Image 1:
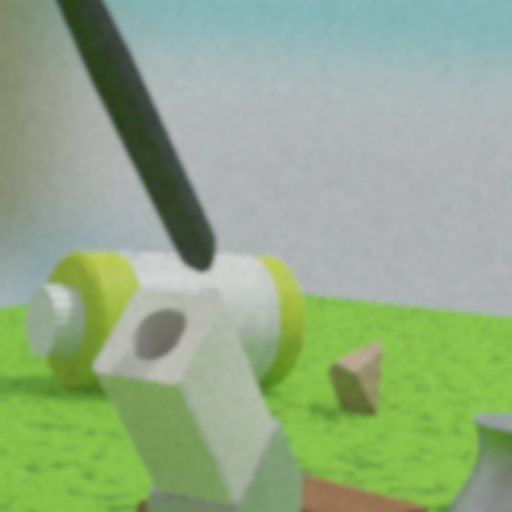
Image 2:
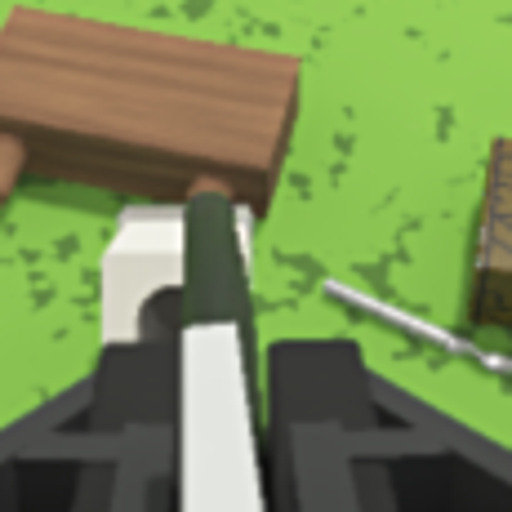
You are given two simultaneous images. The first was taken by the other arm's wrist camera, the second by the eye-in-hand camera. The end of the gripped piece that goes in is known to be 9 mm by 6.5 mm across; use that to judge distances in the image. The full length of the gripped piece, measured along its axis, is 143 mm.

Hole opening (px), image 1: (158, 334)
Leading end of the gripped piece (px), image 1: (204, 262)
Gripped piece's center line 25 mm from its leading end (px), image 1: (162, 174)
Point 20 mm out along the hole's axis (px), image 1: (123, 259)
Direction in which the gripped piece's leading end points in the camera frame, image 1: [0.31, 0.56, 0.77]
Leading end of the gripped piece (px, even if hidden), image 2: (209, 220)
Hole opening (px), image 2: (176, 332)
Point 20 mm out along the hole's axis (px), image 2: (170, 362)
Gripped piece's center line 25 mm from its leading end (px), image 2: (213, 264)
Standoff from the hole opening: 4.3 mm
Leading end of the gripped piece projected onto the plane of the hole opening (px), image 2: (210, 216)
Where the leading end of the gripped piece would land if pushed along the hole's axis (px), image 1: (211, 277)
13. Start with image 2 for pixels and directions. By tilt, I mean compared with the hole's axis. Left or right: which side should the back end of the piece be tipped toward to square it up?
Left
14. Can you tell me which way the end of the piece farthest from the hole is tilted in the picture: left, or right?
Right
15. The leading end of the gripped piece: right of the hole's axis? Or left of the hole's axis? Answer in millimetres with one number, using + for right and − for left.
4.3
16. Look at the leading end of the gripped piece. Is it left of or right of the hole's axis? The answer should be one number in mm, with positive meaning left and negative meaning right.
-4.3
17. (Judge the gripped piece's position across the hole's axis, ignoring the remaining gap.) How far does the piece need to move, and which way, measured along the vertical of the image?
15.3 mm toward the bottom
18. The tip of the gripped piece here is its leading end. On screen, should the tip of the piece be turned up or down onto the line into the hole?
down
